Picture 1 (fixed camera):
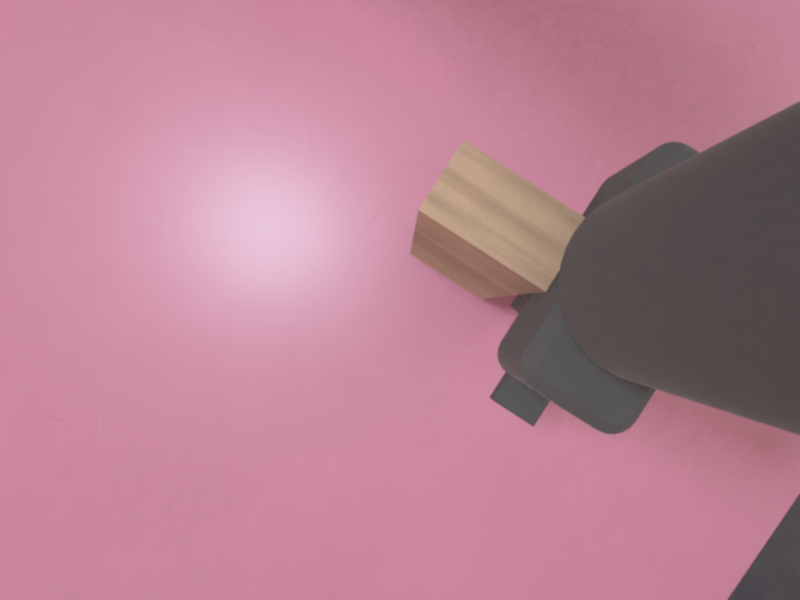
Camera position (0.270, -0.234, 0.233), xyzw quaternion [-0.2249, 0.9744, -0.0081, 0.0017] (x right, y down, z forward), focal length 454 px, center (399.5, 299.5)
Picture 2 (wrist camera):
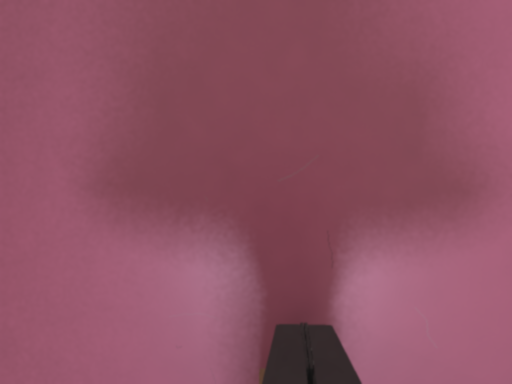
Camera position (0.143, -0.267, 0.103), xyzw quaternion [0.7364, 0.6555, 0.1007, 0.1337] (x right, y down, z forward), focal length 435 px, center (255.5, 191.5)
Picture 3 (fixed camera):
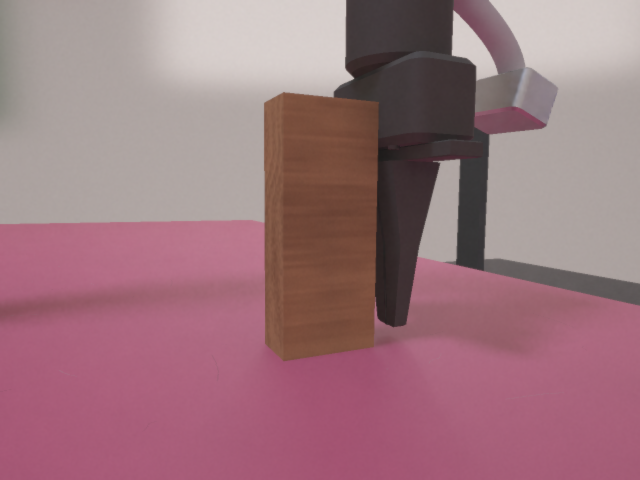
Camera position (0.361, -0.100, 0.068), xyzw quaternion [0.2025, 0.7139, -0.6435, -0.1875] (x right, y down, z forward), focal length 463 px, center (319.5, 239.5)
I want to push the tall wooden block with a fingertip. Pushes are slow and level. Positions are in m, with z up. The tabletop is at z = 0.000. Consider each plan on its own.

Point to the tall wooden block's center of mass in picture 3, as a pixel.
(319, 227)

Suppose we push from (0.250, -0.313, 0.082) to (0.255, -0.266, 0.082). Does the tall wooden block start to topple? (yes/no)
yes

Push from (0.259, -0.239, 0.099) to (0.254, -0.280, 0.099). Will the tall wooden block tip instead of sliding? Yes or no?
Yes
